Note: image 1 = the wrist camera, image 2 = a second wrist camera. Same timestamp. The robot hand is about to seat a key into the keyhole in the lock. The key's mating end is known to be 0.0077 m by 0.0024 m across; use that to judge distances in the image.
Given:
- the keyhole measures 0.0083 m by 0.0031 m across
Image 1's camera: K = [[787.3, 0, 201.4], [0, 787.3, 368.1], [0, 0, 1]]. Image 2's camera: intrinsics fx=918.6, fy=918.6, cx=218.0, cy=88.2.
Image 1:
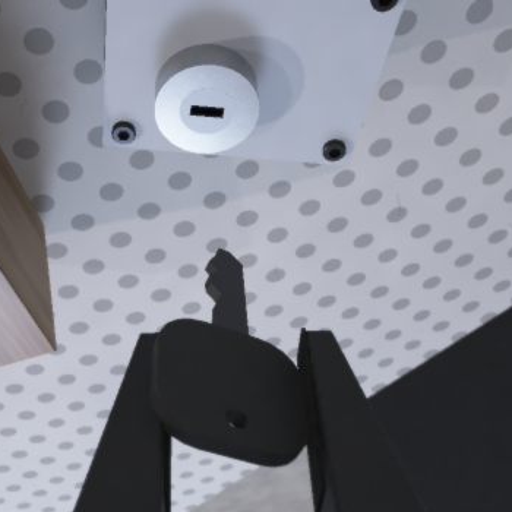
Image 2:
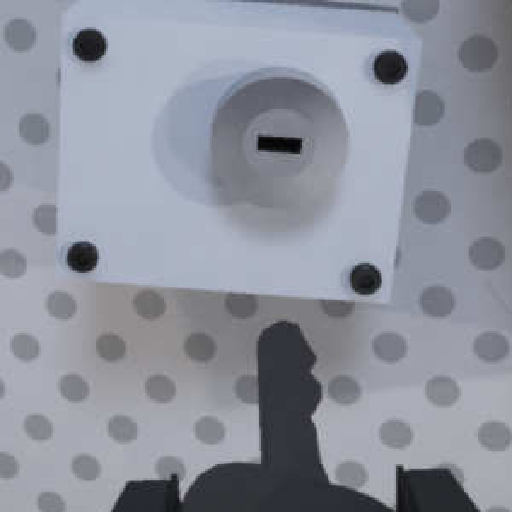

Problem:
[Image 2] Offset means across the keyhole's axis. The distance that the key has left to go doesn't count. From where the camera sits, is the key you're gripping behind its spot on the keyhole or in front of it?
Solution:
Behind
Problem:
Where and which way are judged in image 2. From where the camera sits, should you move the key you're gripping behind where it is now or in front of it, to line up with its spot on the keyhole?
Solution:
In front
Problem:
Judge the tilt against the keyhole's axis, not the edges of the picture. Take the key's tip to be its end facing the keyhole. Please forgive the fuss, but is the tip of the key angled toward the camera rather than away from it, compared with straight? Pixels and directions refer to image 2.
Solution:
Yes
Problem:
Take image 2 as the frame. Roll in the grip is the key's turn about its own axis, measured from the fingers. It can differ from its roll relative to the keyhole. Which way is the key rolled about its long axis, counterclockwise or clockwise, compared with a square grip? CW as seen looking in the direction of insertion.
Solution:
Clockwise
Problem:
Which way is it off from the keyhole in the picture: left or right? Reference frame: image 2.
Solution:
Left
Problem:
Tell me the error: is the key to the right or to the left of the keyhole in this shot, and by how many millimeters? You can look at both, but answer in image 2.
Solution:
To the left, 1.4 millimeters
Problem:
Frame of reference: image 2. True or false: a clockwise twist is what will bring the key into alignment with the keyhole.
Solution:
False
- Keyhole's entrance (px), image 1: (207, 111)
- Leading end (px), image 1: (221, 254)
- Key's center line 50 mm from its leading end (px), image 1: (233, 443)
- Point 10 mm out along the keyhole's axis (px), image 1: (208, 137)
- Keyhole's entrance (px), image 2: (279, 144)
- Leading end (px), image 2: (286, 328)
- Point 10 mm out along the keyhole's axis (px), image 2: (281, 161)
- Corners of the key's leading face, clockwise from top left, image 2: (281, 319), (298, 324), (291, 338), (275, 333)
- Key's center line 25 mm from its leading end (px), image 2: (300, 488)
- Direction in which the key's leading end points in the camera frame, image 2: [0.01, -0.44, 0.90]
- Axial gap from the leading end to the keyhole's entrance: 55.2 mm
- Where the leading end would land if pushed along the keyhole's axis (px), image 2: (275, 182)
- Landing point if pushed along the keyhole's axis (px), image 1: (211, 84)
